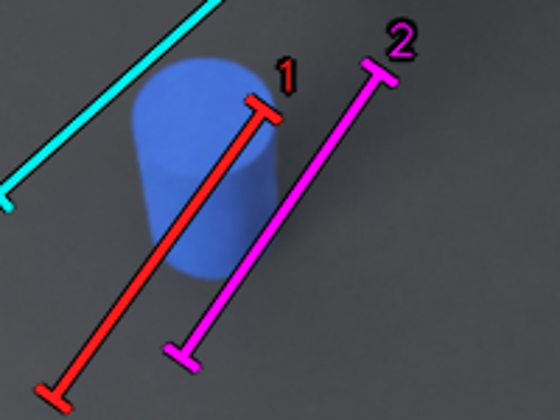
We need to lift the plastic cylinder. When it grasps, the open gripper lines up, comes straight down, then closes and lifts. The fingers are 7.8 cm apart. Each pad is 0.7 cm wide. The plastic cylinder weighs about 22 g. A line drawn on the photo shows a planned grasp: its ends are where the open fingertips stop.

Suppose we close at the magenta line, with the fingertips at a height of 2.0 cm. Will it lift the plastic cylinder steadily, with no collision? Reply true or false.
false
